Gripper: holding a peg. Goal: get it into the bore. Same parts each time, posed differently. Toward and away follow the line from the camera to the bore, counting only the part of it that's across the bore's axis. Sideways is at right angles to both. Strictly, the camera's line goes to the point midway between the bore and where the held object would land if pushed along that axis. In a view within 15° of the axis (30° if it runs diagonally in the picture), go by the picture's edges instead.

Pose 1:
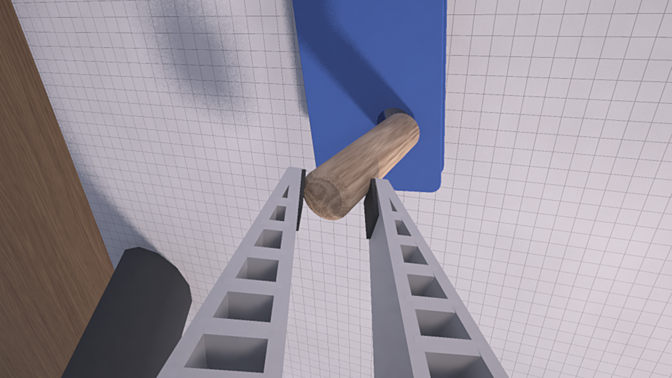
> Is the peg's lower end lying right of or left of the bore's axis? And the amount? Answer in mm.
Right, 4 mm
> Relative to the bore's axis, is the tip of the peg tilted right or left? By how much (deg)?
Right, 10°
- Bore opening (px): (394, 126)

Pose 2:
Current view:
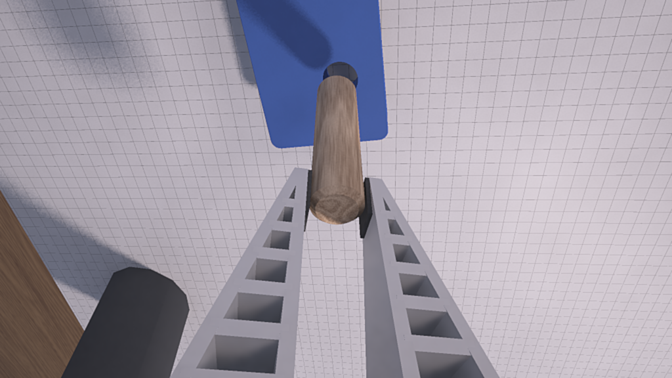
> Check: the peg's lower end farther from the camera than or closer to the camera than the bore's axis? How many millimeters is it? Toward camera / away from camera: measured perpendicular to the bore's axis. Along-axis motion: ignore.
0 mm
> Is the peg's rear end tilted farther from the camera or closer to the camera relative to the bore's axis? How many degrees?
Farther, 9°
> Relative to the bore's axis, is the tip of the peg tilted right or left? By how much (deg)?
Left, 8°
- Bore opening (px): (340, 79)

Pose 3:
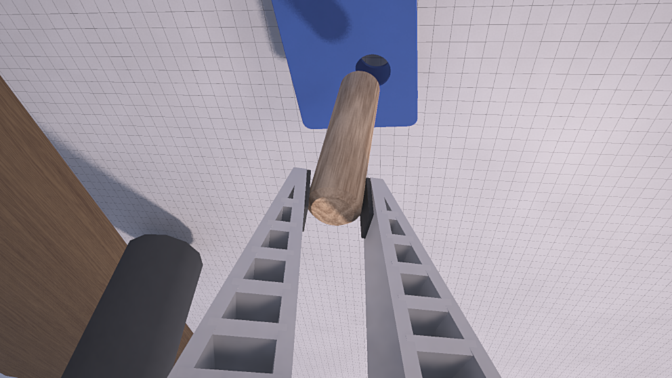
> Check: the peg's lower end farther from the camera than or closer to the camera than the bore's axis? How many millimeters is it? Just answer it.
Closer, 4 mm
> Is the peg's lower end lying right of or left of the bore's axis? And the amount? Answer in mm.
Left, 4 mm
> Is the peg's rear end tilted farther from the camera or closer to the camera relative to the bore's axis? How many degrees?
0°
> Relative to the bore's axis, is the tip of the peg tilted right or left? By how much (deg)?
0°
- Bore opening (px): (372, 71)

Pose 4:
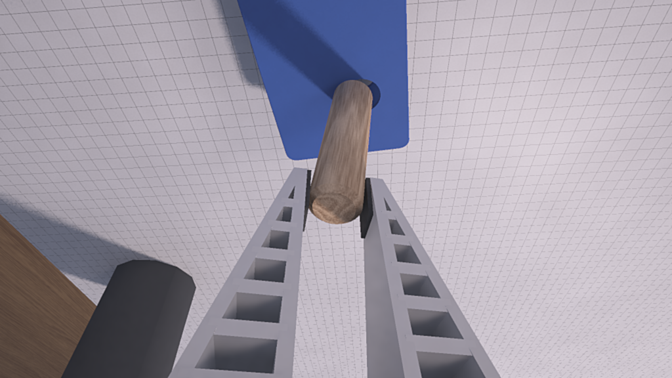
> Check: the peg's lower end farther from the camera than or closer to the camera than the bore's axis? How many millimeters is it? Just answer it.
Closer, 1 mm
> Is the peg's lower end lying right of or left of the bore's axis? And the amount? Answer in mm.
Left, 4 mm
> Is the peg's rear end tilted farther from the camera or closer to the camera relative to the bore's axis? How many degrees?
Closer, 6°
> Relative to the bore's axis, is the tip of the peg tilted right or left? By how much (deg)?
Right, 6°
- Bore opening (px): (361, 96)
